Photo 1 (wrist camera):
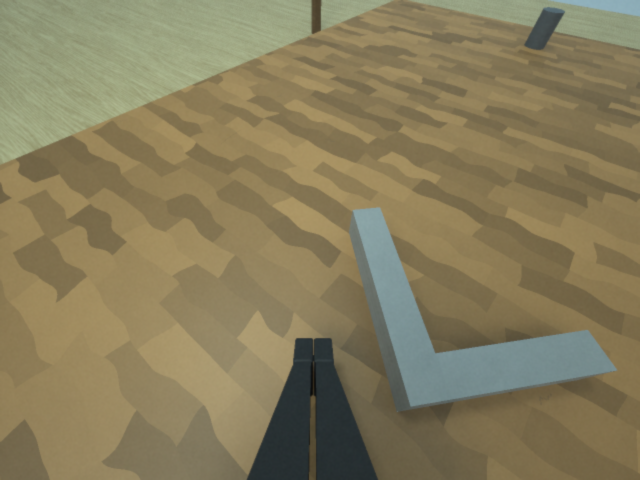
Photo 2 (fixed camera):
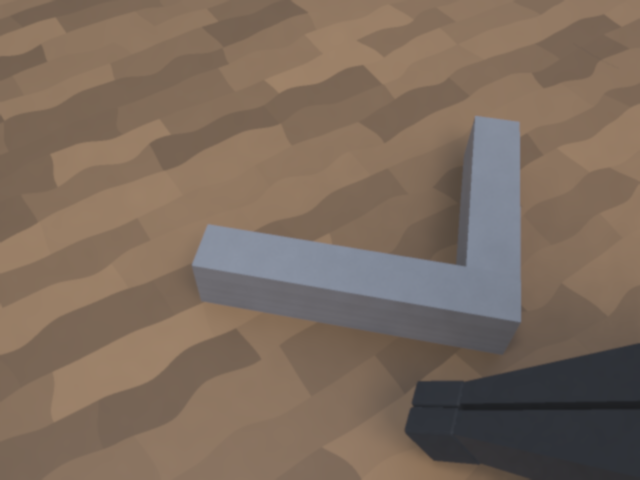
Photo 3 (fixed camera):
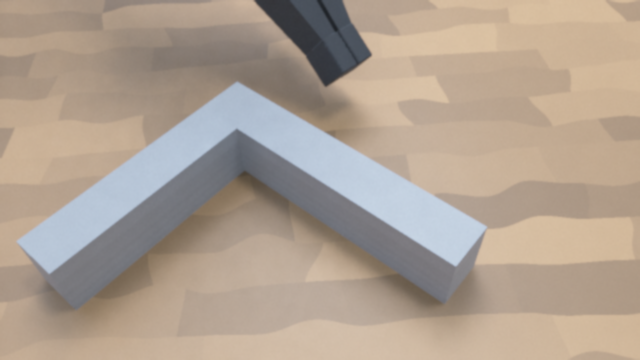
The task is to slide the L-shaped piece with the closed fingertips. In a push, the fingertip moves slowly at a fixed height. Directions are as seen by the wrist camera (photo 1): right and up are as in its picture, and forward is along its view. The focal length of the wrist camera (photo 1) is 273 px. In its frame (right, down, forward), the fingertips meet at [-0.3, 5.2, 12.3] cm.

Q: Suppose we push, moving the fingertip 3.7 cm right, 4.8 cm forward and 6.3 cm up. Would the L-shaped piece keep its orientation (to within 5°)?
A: No
